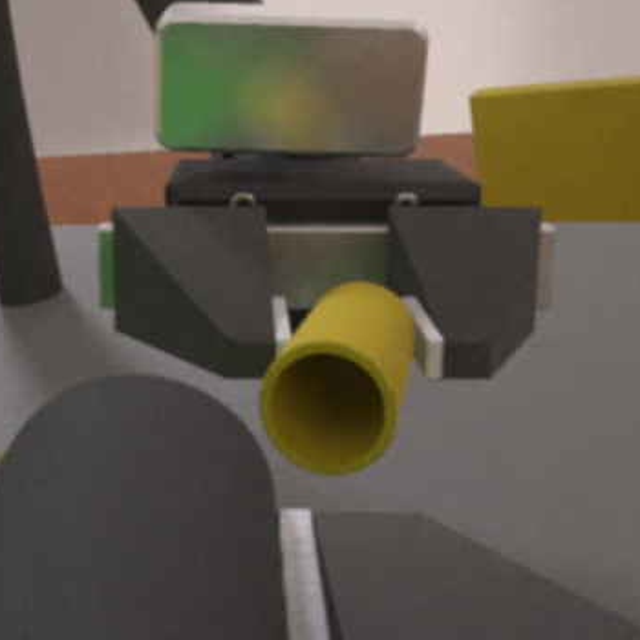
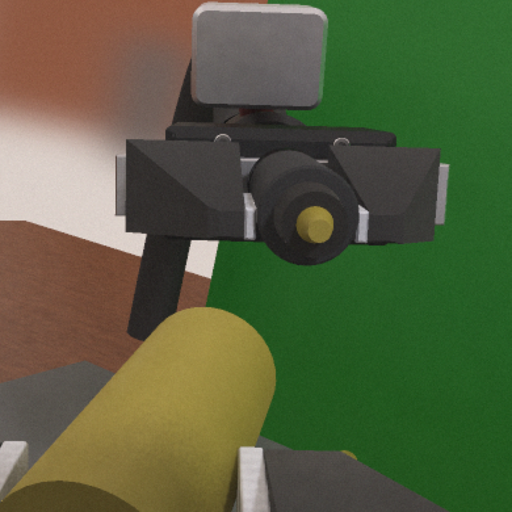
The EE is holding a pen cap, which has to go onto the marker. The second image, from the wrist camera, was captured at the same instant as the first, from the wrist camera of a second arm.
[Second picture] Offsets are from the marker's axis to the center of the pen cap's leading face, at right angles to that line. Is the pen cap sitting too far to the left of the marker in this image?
Yes
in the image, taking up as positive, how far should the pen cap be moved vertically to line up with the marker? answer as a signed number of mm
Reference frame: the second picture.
+12 mm
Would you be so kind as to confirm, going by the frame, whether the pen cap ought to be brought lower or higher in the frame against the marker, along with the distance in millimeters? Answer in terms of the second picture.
Higher, 12 mm
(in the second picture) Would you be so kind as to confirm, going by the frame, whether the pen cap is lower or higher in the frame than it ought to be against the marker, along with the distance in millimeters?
Lower, 12 mm
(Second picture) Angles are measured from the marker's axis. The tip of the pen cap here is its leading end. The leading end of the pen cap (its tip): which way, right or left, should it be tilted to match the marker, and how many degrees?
Left, 14.4°
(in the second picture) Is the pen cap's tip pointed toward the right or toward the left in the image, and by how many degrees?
Toward the right, 14.4°
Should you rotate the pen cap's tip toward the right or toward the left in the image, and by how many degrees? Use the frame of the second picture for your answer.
Toward the left, 14.4°
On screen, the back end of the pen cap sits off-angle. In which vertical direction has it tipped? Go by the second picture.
Down
